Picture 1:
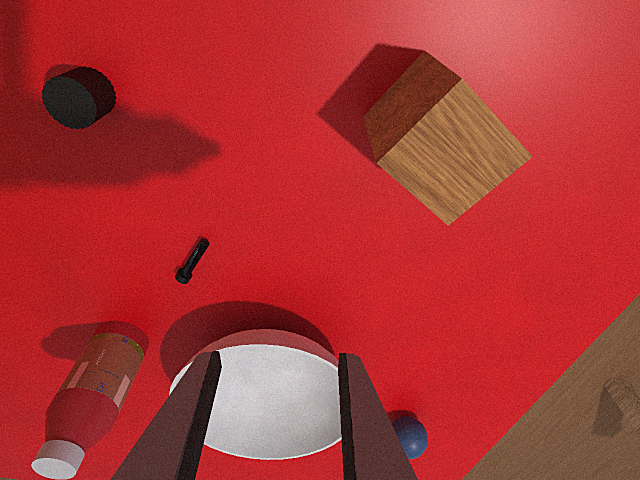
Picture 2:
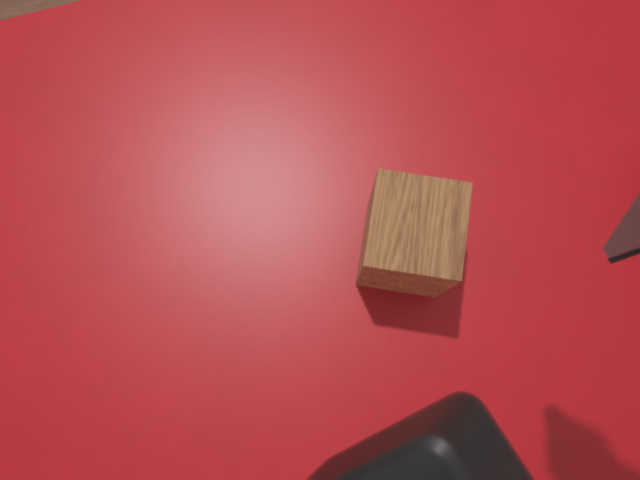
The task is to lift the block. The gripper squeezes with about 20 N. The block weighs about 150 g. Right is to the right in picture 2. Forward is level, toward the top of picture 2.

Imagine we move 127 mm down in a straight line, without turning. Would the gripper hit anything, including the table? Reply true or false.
false
